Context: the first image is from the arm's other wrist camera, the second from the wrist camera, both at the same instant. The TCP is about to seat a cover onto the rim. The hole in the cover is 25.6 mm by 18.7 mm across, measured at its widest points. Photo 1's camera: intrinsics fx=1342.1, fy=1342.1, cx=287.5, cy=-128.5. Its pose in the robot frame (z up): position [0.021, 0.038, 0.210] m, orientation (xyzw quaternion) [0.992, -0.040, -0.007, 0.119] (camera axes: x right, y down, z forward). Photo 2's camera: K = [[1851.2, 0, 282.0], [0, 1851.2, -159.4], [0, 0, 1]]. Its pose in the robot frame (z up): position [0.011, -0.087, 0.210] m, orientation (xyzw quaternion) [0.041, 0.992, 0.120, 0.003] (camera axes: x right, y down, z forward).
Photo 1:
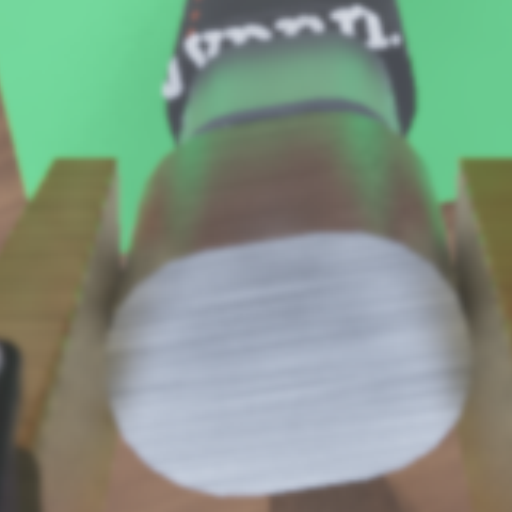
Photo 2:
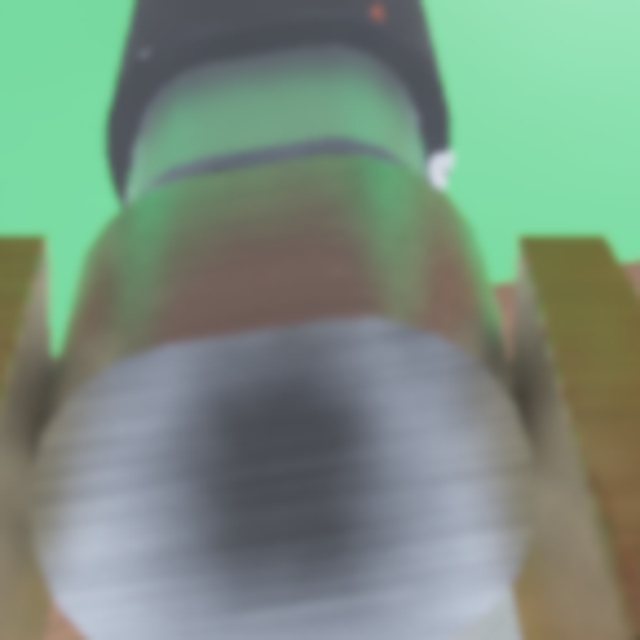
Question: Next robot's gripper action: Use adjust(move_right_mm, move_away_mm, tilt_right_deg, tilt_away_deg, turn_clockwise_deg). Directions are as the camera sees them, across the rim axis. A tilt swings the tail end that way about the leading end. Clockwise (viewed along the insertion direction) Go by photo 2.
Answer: adjust(-0.2, 0.1, 0, 0, 0)
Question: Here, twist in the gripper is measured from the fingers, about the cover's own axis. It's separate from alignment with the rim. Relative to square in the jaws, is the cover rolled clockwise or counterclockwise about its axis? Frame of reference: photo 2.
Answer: counterclockwise
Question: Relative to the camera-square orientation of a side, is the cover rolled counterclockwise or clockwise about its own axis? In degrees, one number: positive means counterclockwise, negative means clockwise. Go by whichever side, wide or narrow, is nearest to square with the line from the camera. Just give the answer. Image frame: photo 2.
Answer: 10
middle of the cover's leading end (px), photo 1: (287, 223)
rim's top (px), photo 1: (290, 179)
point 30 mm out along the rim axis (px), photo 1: (289, 350)
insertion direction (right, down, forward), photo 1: [0.00, -0.24, 0.97]
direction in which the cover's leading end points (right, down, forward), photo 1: [0.00, -0.24, 0.97]
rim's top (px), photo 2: (279, 251)
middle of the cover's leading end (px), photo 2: (282, 310)
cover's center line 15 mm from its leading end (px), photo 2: (282, 428)
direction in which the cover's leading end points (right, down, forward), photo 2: [0.00, -0.24, 0.97]
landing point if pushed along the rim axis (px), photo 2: (282, 250)
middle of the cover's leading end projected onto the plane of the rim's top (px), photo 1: (288, 180)
